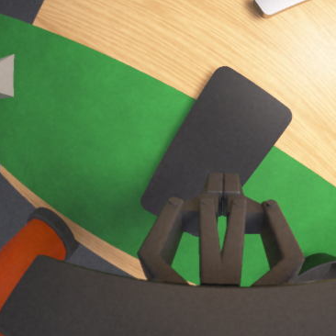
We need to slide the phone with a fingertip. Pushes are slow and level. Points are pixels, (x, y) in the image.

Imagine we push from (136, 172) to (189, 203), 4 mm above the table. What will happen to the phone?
It slides, and turns counterclockwise by about 30° (seen from above).

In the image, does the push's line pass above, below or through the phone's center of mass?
Below it
